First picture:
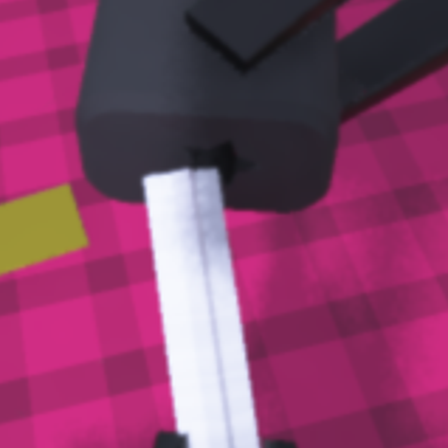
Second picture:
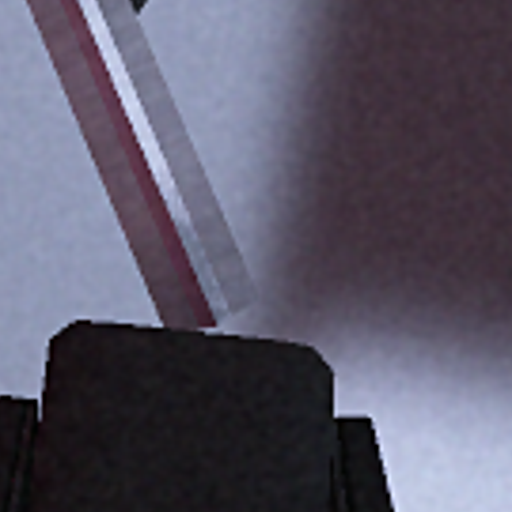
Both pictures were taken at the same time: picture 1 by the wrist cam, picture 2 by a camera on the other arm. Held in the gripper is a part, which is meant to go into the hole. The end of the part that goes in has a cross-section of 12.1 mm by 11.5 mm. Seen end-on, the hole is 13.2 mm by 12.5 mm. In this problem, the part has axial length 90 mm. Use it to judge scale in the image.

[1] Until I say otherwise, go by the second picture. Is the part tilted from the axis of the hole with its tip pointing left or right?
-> right
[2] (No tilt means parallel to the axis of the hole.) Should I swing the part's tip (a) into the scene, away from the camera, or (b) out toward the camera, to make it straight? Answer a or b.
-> b
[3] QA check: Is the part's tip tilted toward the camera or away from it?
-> The tip is tilted 12° away from the camera.
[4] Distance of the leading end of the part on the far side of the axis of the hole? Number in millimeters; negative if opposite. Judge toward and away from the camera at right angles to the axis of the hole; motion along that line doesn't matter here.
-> 6
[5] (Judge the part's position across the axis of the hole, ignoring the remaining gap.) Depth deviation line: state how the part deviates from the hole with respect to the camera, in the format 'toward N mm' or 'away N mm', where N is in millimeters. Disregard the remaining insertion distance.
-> away 6 mm
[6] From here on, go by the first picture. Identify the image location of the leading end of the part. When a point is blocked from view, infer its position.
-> (178, 175)
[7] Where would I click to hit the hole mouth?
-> (217, 163)
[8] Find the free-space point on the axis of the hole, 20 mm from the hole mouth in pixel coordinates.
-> (208, 272)
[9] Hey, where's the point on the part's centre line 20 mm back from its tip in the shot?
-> (195, 300)
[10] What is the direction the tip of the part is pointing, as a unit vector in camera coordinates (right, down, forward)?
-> [-0.14, -0.96, 0.22]
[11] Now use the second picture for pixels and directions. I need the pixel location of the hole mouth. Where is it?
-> (202, 344)
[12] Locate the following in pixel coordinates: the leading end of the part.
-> (214, 320)
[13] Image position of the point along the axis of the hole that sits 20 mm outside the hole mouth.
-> (216, 175)
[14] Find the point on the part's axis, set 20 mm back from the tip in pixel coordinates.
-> (149, 168)
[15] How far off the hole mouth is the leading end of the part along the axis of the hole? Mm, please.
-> 3 mm
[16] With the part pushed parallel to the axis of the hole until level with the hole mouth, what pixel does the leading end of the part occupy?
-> (212, 349)
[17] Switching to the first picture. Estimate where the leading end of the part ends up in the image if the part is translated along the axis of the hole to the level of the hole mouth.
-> (180, 157)
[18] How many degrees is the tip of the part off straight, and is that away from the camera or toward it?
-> 28°, toward the camera
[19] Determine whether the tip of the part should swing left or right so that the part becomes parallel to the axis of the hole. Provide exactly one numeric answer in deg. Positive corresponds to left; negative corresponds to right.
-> -14
